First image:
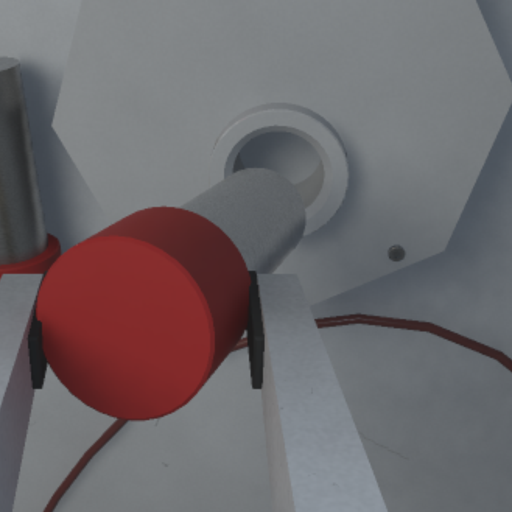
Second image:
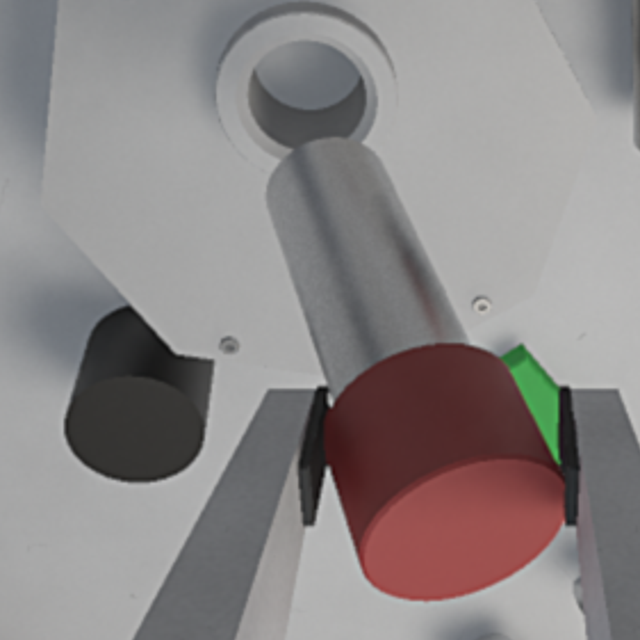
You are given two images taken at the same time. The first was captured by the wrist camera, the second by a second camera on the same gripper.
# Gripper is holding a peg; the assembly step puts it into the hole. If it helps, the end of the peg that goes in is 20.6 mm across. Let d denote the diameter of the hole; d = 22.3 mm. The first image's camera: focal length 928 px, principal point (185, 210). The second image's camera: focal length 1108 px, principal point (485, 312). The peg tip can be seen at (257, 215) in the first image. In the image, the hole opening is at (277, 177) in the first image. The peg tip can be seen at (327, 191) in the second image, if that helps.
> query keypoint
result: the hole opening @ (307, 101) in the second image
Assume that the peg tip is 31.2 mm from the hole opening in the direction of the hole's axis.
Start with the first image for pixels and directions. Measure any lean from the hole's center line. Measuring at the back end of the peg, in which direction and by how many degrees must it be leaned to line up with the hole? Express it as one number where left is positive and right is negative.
-13.0°
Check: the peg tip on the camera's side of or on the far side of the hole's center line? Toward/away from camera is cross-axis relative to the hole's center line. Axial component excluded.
Camera's side
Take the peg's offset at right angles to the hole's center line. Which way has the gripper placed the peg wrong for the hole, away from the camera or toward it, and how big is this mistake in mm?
Toward the camera, 2.7 mm.
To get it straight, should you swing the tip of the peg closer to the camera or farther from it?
closer
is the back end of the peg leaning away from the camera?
no
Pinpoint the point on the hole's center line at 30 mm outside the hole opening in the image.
(273, 227)
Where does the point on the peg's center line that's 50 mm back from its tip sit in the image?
(176, 284)
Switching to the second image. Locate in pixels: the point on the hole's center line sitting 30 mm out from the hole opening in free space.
(305, 172)
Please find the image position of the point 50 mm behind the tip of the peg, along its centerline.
(414, 402)
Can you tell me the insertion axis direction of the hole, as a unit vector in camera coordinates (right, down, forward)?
[-0.12, -0.54, 0.83]
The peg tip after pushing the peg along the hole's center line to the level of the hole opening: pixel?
(326, 115)
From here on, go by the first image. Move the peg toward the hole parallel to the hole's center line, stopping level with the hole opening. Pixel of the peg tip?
(264, 165)
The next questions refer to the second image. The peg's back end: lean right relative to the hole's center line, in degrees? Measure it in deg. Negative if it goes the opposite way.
13.1
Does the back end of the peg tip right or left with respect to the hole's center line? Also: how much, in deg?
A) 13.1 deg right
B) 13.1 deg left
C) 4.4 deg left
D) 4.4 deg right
A
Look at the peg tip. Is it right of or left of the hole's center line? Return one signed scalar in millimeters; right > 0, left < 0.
3.5
